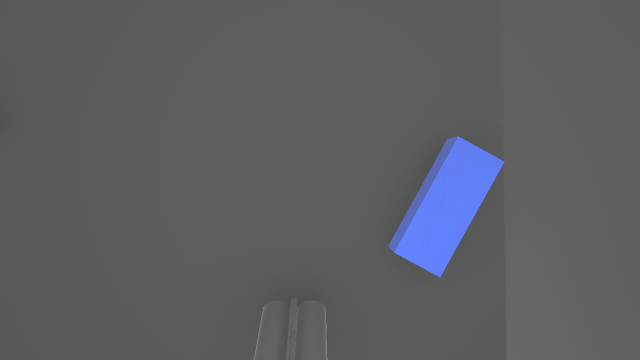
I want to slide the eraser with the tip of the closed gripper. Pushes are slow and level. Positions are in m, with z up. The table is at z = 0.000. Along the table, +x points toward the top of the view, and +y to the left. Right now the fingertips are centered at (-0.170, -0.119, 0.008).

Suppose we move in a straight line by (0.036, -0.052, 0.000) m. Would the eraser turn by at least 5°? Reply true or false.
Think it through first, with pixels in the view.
The push goes from (294, 312) to (410, 232).
In the view, it goes mostly right.
The center of mass is at (443, 205).
The push's line passes through the center of mass.
Pushing right, through the center of mass, slides it with almost no turn.
Answer: false
